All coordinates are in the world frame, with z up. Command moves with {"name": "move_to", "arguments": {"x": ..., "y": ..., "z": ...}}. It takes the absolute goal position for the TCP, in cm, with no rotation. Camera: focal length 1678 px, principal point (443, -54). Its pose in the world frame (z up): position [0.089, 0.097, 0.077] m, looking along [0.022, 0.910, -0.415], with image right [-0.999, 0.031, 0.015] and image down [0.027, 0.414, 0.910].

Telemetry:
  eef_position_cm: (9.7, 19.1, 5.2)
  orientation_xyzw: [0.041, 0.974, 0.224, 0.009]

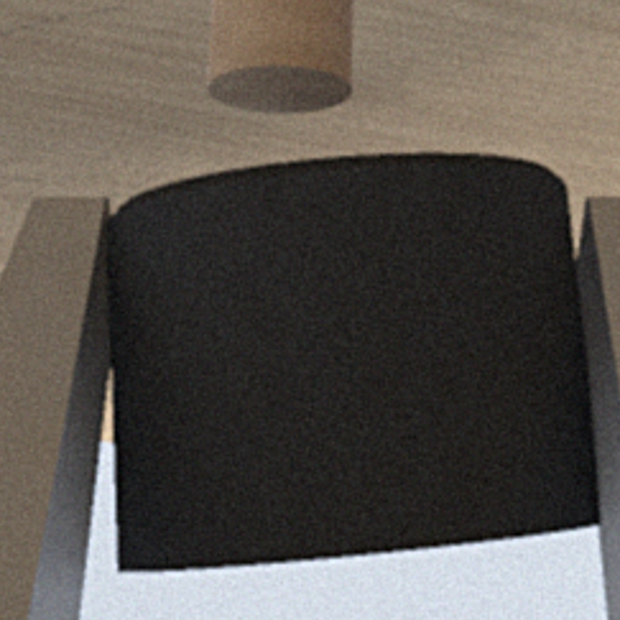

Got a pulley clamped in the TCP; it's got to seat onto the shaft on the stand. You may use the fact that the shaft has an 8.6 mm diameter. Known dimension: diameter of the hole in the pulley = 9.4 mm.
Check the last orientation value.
[0.041, 0.974, 0.224, 0.009]
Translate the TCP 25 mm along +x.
{"name": "move_to", "arguments": {"x": 12.2, "y": 19.1, "z": 5.2}}
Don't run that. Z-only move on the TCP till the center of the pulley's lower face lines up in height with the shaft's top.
{"name": "move_to", "arguments": {"x": 9.7, "y": 19.1, "z": 4.5}}
